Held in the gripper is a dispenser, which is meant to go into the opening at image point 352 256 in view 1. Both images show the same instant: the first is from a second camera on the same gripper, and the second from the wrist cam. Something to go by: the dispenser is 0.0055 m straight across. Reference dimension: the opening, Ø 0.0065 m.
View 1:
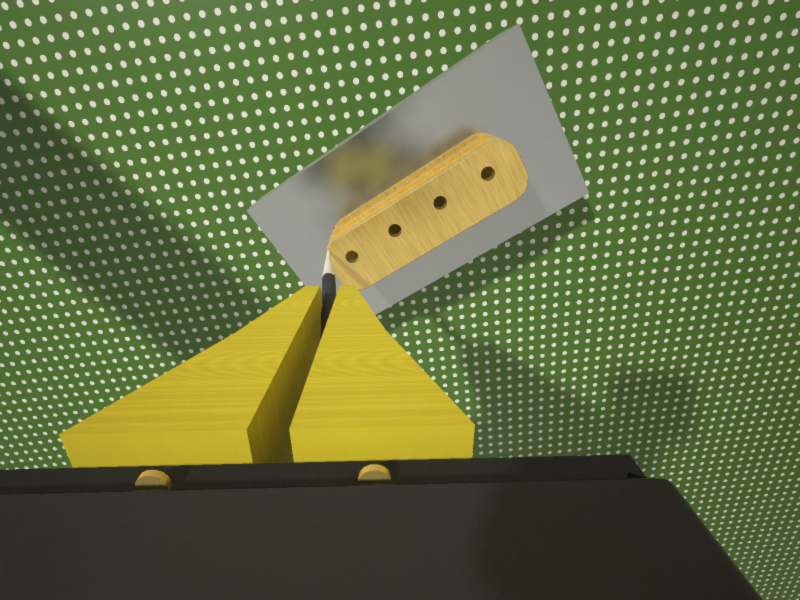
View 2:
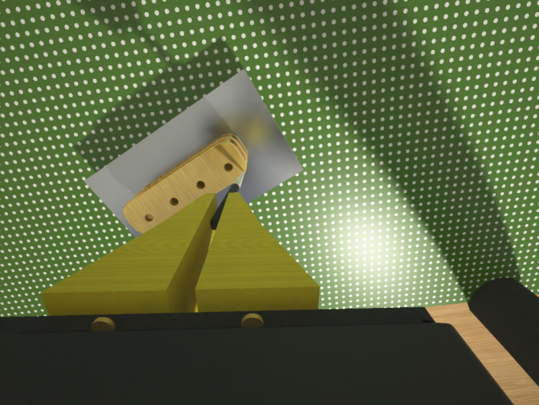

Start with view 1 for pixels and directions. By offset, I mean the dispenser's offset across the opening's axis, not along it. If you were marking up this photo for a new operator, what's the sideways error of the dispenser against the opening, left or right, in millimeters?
Left, 12 mm
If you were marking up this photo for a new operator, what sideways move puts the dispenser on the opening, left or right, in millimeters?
Right, 12 mm
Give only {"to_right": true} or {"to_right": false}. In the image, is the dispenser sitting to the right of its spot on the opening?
{"to_right": false}
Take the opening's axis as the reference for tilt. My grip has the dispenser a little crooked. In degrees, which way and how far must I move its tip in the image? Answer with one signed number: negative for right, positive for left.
-6°
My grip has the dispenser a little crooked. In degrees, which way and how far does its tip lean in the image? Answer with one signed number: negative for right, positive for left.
6°
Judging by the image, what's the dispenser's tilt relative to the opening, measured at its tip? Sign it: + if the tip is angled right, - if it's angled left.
-6°
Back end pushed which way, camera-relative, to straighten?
Away from the camera.
